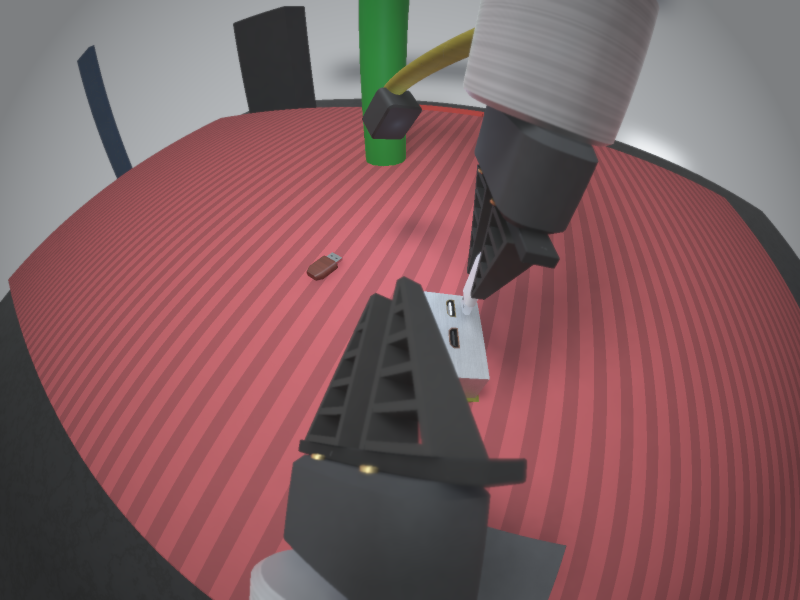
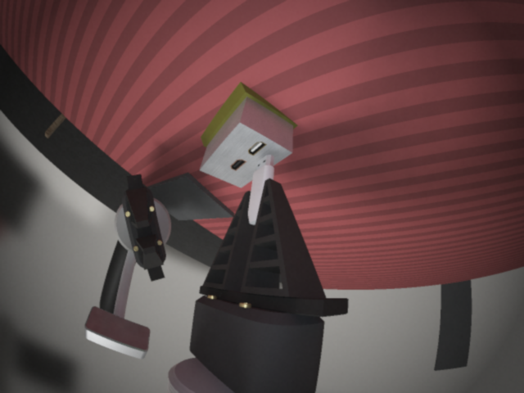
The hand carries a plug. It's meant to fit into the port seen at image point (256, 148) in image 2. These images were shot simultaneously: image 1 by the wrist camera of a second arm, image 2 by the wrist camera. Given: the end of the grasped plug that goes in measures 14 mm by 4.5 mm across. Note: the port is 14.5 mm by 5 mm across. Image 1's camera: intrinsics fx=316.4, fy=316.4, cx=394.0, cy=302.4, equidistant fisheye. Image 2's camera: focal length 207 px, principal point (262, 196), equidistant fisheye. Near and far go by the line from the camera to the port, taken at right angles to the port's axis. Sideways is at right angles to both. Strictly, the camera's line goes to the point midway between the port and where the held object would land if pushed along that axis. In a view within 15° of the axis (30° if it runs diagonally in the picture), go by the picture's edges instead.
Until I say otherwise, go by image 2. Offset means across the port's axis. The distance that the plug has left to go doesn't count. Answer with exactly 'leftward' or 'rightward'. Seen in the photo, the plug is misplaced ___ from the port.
rightward
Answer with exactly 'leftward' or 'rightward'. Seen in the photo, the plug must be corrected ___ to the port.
leftward
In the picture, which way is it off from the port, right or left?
right
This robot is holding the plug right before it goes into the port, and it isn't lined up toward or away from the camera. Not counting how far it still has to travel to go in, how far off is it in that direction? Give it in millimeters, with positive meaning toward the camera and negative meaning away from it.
-5.5 mm
